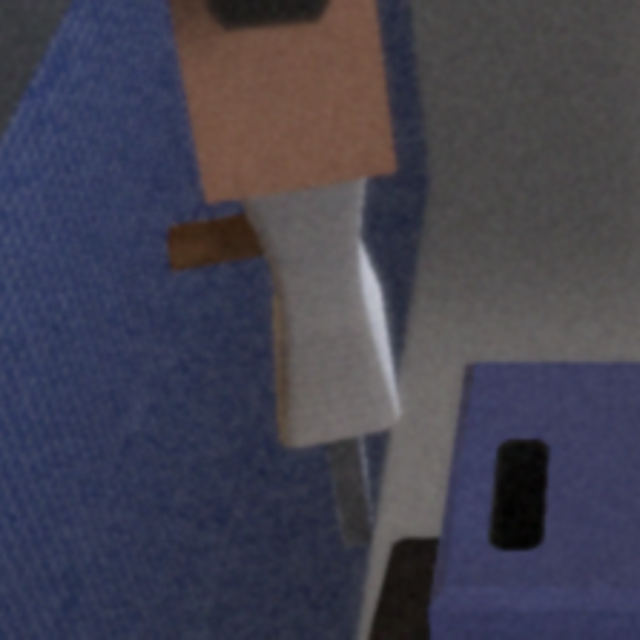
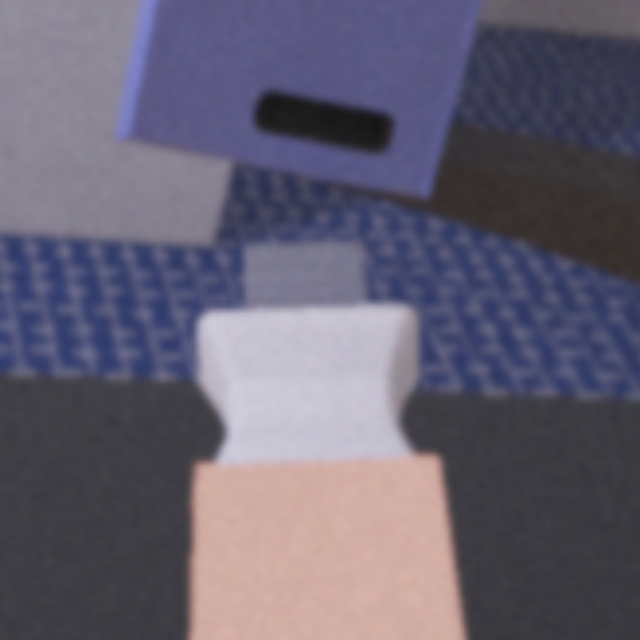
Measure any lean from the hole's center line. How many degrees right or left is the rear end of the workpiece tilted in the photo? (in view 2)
2° right.
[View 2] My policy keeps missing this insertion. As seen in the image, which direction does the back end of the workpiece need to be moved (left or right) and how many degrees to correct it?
Left, 2 degrees
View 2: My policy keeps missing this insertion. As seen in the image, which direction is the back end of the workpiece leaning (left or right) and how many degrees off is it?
Right, 2 degrees
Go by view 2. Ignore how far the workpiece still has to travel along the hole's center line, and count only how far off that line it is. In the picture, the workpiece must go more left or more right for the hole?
More right
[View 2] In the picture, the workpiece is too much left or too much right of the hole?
Too much left
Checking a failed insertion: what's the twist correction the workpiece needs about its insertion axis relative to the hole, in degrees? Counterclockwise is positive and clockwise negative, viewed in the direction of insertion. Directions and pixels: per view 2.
-14°
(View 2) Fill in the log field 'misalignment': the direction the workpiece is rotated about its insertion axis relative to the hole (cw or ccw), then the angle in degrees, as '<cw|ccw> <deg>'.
ccw 14
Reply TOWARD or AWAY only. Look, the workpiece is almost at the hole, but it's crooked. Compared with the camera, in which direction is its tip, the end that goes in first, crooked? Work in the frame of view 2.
TOWARD
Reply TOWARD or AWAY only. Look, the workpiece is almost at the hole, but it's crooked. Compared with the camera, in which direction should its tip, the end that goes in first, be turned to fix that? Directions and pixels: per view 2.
AWAY
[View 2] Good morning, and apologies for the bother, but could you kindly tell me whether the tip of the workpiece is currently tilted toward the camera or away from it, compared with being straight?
Toward
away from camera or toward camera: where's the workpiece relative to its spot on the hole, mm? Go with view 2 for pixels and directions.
away from camera, 12.7 mm
